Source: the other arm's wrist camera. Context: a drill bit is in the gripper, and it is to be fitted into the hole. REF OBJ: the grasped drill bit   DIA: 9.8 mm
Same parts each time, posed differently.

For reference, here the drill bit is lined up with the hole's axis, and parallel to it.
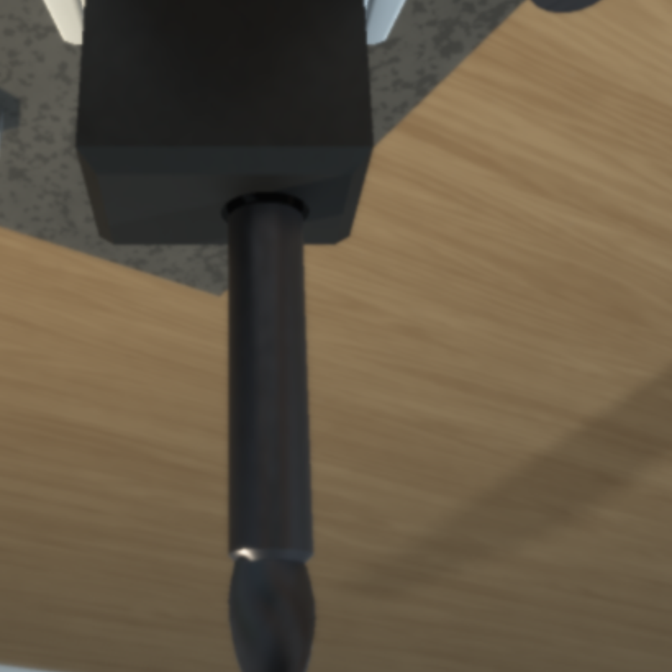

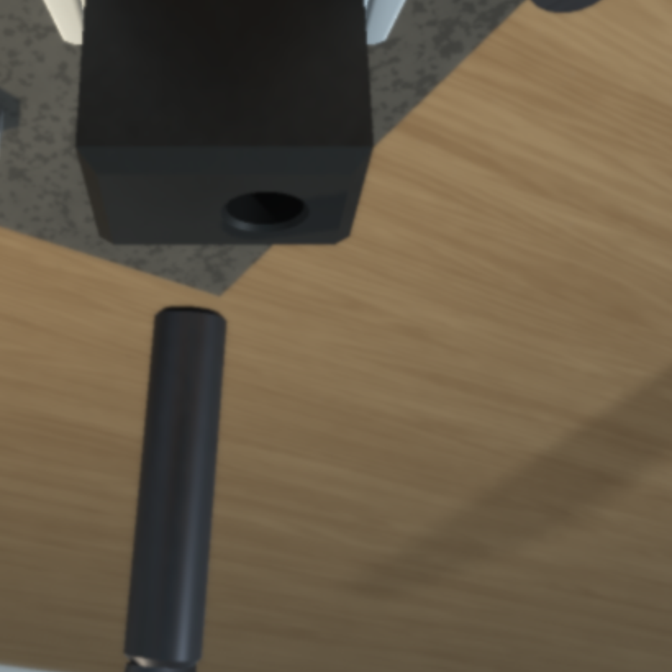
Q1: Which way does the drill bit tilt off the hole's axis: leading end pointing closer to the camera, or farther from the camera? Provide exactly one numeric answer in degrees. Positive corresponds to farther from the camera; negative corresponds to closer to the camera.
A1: -9
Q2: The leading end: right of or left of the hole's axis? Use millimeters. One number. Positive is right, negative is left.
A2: -9.7
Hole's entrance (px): [265, 212]

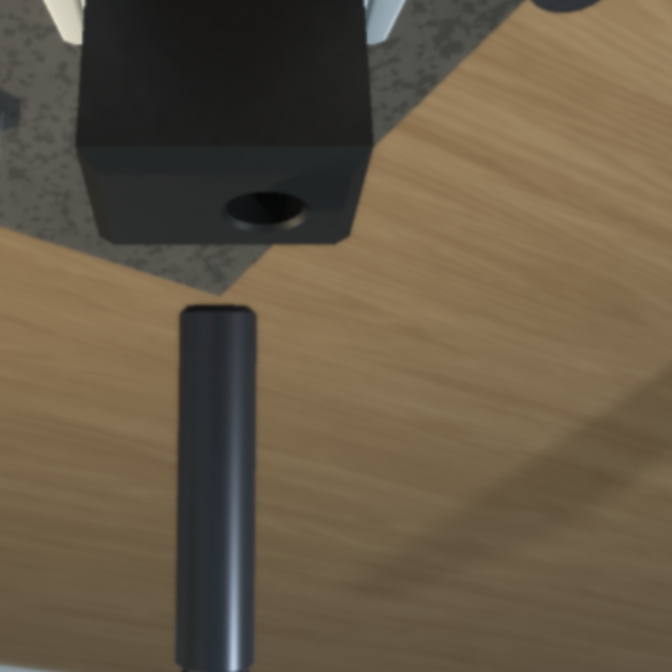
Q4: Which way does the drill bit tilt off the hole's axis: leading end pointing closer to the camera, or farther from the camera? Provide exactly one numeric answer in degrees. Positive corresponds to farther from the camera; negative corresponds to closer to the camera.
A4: -18
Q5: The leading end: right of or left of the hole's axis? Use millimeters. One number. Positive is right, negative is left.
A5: -6.1
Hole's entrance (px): [265, 212]

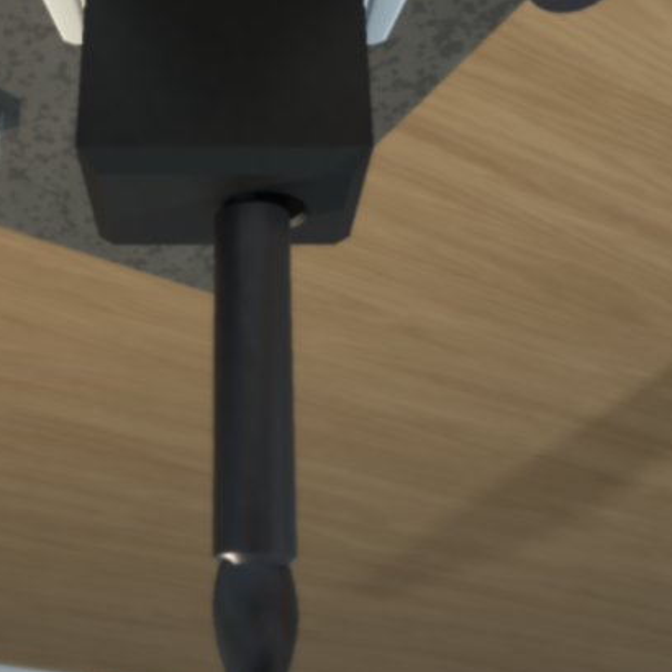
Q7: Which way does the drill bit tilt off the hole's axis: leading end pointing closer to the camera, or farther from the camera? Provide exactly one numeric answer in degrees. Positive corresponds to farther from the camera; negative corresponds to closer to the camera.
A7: -2
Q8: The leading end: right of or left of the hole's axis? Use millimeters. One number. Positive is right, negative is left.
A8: -1.7
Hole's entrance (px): [265, 212]

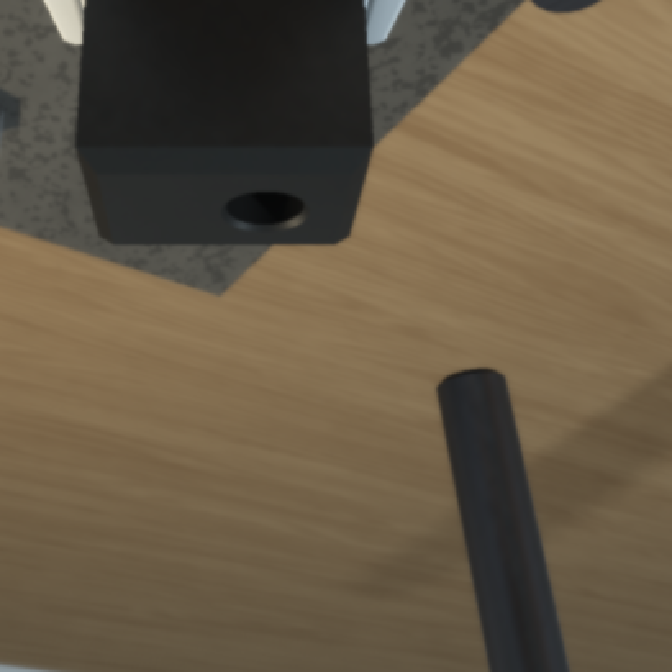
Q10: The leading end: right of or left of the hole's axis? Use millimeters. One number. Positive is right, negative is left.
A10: +26.0
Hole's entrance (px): [265, 212]

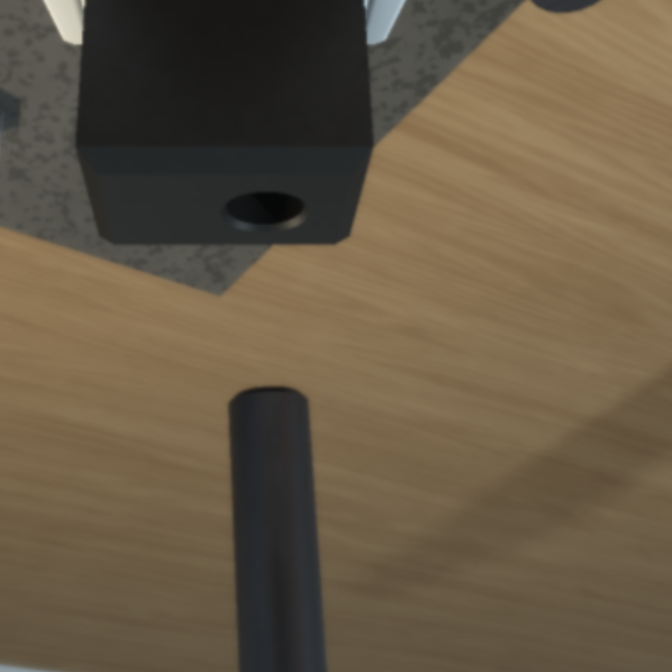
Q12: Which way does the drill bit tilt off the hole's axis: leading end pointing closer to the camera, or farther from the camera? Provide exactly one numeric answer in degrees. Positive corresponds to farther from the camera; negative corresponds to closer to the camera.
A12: -1
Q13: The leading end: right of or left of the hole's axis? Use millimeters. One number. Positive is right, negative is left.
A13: 0.0
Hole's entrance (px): [265, 212]
